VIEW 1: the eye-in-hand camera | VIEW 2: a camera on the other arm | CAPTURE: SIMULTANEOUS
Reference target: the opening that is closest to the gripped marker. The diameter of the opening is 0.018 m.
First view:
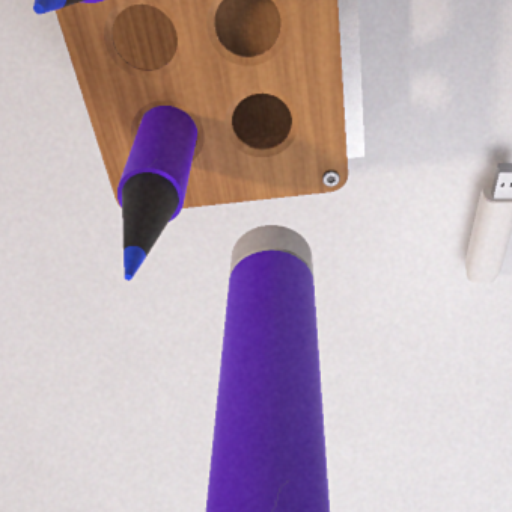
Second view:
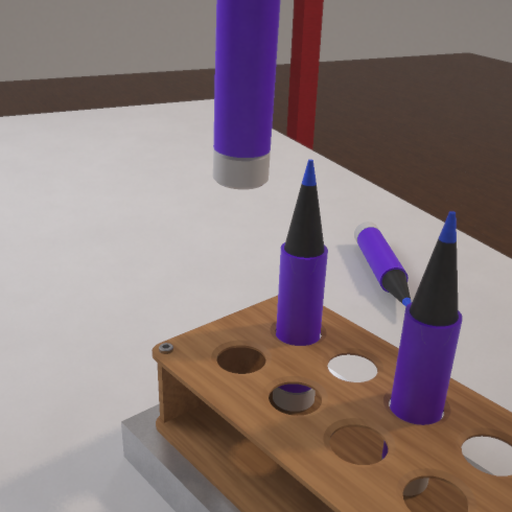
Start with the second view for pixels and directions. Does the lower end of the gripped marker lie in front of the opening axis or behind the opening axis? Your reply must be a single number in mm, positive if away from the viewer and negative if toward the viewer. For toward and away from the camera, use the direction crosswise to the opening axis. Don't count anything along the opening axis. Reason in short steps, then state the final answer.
The second view: leading end at (240, 180), opening at (241, 357)
The first view: leading end at (271, 256), opening at (261, 123)
Let g be the gap along the axis, d the offset away from the second view's camera, and s the offset to the right in the second view
s ≈ -1.6 mm
In the second view it looks 54.3 mm out along the axis: 0.82 g + 0.57 d = 54.3
In the first view it looks 3.2 mm across the axis (right is positive): -0.5 d - 0.87 s = 3.2
Solving: g = 68.7 mm, d = -3.6 mm
Final answer: -3.6
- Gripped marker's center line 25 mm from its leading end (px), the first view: (270, 334)
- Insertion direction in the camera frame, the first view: [0.02, -0.63, 0.77]
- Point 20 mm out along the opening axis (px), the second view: (242, 309)
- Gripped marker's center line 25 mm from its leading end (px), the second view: (244, 99)
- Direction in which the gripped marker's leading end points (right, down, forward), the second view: [-0.06, 0.86, 0.50]
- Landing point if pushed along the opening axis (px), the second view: (236, 362)
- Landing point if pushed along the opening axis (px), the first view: (272, 117)

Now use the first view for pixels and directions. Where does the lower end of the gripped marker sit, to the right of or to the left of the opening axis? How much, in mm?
3.2 mm right

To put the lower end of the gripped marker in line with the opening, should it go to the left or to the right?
Left
